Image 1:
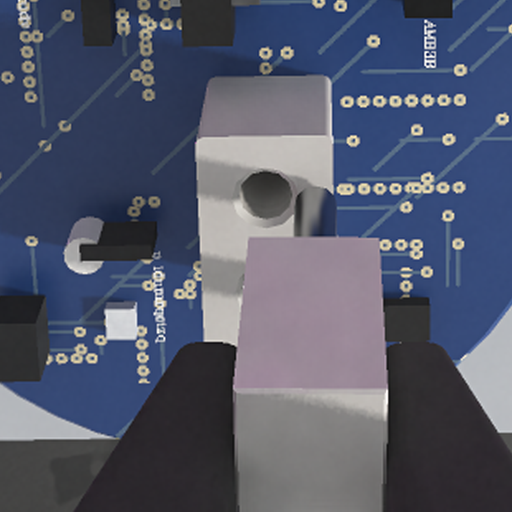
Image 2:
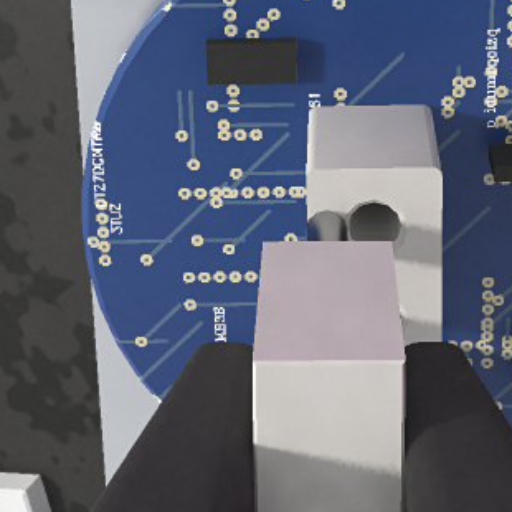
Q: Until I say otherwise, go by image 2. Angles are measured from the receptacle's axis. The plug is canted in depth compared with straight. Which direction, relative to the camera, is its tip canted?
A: Away from the camera
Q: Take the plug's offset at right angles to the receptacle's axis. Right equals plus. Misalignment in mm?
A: -6 mm
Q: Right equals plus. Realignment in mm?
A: 6 mm
